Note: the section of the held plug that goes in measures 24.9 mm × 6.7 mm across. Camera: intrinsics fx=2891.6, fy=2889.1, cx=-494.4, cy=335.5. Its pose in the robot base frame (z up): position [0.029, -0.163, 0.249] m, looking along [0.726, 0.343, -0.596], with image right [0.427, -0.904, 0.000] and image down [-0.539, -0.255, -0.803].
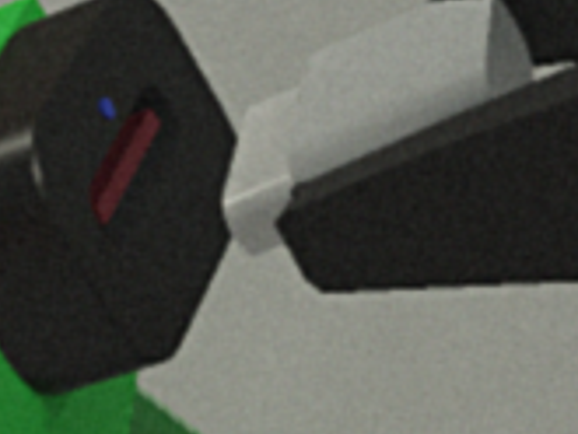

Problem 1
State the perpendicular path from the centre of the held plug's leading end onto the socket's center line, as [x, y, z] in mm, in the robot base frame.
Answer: [4.2, 2.5, 3.4]

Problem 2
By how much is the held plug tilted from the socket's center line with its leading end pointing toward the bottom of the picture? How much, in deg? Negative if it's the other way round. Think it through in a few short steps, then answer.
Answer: Leading end at [250, 181]
20 mm back along its center line: [447, 96]
If it were straight, that would be at [444, 114]
The difference has a component of 15.1 px toward the top of the picture
At about 10.92 px/mm, that's 15.1 / 10.92 = 1.4 mm
Its back end leans asin(1.4 / 20) = 4° that way, so its leading end points toward the bottom of the picture
Answer: 4

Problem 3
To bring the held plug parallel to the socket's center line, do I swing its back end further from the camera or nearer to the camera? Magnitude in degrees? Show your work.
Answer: Leading end at [250, 181]
20 mm back along its center line: [447, 96]
If it were straight, that would be at [444, 114]
The difference has a component of 11.1 px further from the camera
At about 4.07 px/mm, that's 11.1 / 4.07 = 2.7 mm
Its back end leans asin(2.7 / 20) = 8° that way, so its leading end points nearer to the camera
Answer: Nearer, 8°

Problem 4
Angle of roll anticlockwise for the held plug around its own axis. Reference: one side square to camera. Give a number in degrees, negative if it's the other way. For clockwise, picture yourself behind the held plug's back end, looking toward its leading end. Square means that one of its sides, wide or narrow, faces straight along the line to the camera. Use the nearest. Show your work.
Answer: Across its leading end, its midline runs from [233, 153] to [266, 209]
Square to the camera, that would run from [236, 149] to [264, 213]
So it's rolled about 21° anticlockwise
Answer: 21

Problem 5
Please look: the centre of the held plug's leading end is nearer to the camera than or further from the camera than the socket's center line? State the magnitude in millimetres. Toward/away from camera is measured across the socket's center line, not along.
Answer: Nearer, 2.3 mm

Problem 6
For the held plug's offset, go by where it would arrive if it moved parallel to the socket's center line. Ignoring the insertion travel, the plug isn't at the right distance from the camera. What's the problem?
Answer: It's too close to the camera.

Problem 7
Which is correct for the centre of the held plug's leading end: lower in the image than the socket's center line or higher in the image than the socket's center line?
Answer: Lower

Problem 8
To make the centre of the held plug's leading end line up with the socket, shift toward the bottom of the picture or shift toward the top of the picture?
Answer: Up

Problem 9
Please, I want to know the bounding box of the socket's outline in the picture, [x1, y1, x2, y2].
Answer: [89, 83, 179, 244]

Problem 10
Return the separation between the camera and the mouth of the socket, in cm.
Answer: 29.3 cm

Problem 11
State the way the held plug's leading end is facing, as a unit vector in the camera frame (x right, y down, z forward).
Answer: [-0.78, 0.36, 0.52]

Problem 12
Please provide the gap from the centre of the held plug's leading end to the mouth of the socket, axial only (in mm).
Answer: 11.7 mm

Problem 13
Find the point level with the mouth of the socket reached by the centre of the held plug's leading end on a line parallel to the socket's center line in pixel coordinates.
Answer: [144, 218]
